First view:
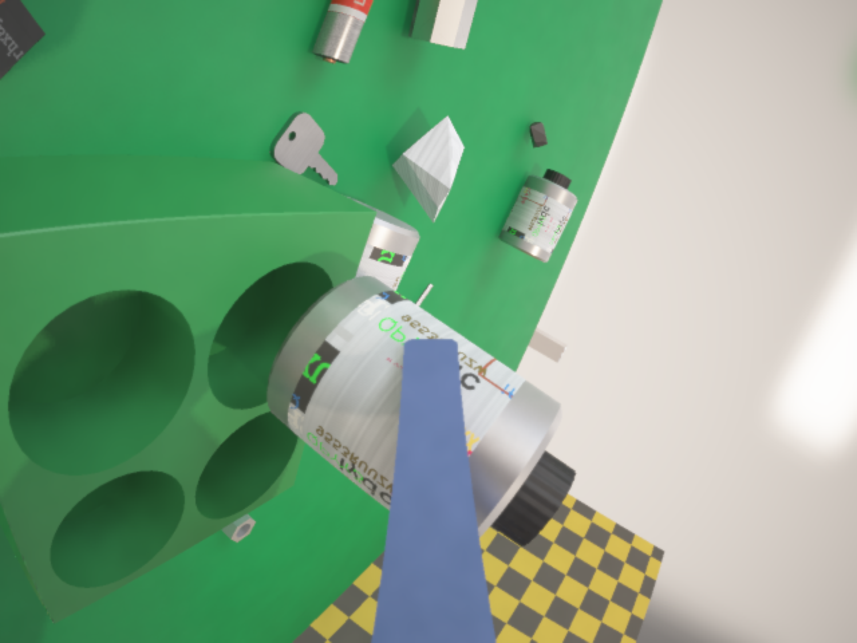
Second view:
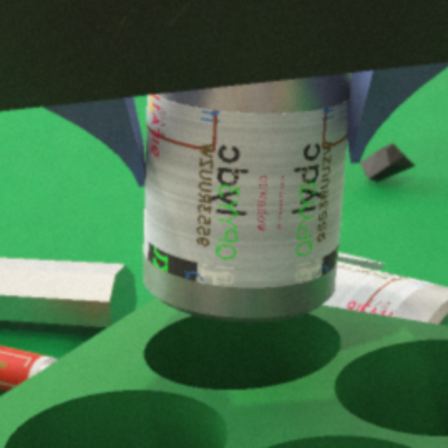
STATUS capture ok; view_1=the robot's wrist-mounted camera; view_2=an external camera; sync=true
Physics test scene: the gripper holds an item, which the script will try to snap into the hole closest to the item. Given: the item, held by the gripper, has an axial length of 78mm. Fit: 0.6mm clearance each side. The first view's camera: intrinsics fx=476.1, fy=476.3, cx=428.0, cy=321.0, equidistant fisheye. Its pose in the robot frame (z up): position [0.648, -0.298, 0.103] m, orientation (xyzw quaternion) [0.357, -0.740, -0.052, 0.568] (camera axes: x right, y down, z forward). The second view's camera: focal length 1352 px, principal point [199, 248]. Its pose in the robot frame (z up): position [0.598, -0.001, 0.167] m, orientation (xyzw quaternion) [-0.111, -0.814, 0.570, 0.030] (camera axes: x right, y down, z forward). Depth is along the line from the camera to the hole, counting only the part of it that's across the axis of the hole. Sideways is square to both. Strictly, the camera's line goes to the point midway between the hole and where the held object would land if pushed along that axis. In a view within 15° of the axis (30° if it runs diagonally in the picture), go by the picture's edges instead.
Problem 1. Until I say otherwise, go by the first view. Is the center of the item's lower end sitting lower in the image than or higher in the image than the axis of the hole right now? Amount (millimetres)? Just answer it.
7.1 mm higher

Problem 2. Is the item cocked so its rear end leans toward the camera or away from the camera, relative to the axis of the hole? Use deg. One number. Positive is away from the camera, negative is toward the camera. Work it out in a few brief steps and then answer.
If it were straight, the item would be seen about 61° from end-on
It's seen about 67° from end-on
Its rear end leans 67 - 61 = 6° away from the camera, so its leading end points toward the camera
Answer: 6

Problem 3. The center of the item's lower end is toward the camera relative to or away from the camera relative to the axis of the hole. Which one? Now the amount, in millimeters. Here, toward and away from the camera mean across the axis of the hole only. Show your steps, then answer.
The first view: leading end at [324, 345], hole at [276, 339]
The second view: leading end at [238, 287], hole at [242, 345]
Let g be the gap along the axis, d the offset away from the first view's camera, and s the offset downward in the first view
s ≈ -7.1 mm
In the first view it looks 12.4 mm out along the axis: 0.82 g + 0.57 d + 0.02 s = 12.4
In the second view it looks 0.3 mm across the axis (right is positive): 0.93 d + 0.36 s = 0.3
Solving: g = 13.2 mm, d = 3.1 mm
Answer: 3.1 mm away

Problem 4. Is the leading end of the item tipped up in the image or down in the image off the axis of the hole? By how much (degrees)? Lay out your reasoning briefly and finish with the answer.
Leading end at [324, 345]
50 mm back along its center line: [463, 449]
If it were straight, that would be at [465, 442]
The difference has a component of 6.9 px down in the image
At about 3.77 px/mm, that's 6.9 / 3.77 = 1.8 mm
Its rear end leans asin(1.8 / 50) = 2° that way, so its leading end points up in the image
Answer: 2 deg up
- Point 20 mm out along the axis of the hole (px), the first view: [322, 375]
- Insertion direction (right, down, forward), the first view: [-0.80, -0.48, 0.35]
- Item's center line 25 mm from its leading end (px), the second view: [243, 196]
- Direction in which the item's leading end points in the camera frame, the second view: [-0.04, 0.94, 0.34]
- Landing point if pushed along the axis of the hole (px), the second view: [242, 333]
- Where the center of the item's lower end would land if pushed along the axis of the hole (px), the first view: [294, 324]

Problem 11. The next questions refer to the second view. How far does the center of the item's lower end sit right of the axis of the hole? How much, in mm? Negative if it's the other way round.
0.3
